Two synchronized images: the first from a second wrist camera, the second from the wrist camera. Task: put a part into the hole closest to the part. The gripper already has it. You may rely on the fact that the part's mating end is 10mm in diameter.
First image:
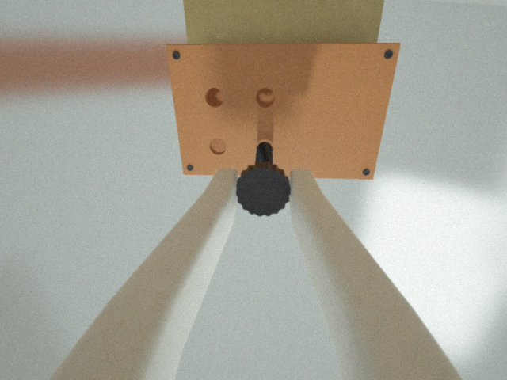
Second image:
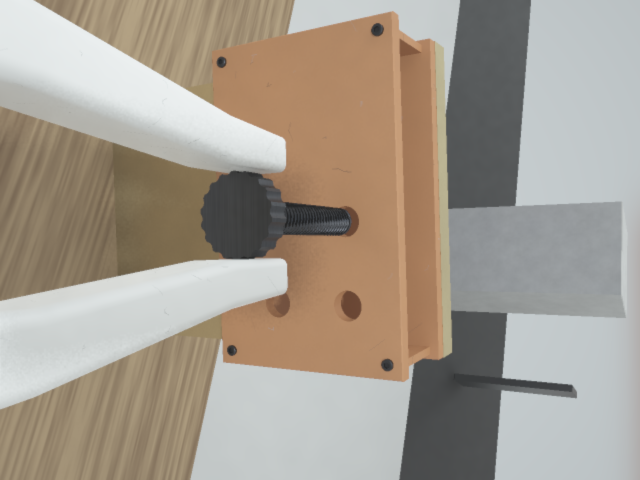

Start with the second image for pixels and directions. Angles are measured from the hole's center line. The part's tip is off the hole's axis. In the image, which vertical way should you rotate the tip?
Up
